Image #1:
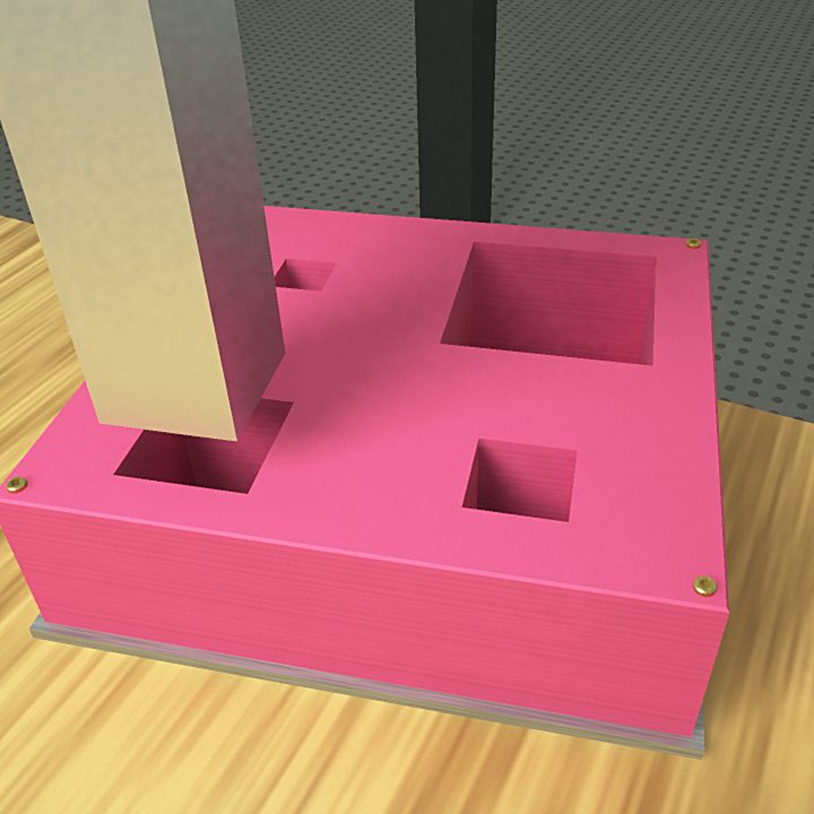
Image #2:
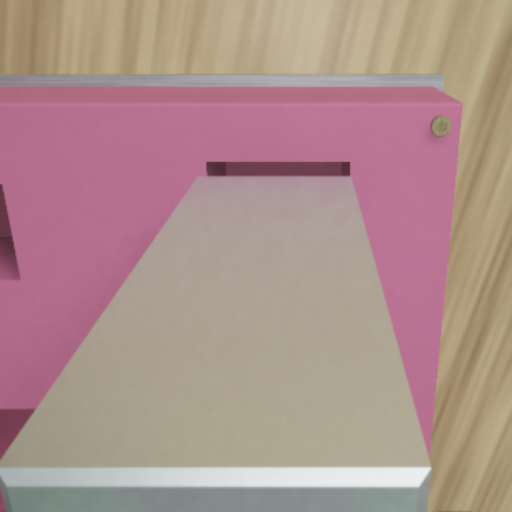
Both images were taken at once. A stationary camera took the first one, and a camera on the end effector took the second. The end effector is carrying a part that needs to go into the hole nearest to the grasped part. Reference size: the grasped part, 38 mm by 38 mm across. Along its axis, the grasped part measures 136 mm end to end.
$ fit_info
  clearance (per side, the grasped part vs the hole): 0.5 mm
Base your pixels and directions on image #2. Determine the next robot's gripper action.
It's lined up and straight, so slide it straight in.
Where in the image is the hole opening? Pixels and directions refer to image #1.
(207, 437)
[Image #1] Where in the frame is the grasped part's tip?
(197, 390)
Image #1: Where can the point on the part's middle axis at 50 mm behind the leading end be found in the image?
(159, 225)
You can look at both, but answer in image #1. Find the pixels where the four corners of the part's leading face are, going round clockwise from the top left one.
(164, 345), (280, 358), (235, 441), (106, 424)
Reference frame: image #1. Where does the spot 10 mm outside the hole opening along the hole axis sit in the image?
(201, 409)
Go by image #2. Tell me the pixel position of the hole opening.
(279, 233)
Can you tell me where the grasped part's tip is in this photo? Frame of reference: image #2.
(276, 250)
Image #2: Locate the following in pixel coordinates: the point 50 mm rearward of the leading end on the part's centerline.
(266, 319)
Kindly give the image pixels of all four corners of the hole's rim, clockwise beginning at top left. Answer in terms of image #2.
(205, 161), (350, 161), (346, 299), (214, 299)
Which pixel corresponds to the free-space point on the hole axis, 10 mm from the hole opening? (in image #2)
(278, 243)
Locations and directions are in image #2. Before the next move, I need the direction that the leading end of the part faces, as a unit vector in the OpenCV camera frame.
[0.00, -0.48, 0.88]
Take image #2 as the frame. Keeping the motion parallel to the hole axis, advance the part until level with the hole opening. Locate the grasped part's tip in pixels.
(278, 233)
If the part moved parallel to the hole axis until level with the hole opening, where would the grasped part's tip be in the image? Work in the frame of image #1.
(207, 437)
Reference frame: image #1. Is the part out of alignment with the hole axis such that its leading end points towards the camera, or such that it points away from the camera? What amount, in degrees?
0 degrees
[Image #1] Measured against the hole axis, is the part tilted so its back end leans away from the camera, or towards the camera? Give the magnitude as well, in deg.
0 degrees
